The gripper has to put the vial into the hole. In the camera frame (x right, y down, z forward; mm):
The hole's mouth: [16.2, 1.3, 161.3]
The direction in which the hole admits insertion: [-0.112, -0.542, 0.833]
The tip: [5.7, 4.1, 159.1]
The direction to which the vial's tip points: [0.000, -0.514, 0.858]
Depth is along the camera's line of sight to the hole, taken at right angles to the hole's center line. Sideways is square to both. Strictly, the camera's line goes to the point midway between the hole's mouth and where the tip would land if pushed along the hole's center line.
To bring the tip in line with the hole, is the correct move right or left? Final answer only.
right
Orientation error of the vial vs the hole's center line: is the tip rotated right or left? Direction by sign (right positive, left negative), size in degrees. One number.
5.6
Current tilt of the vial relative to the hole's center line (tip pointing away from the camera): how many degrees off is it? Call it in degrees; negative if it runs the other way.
3.9
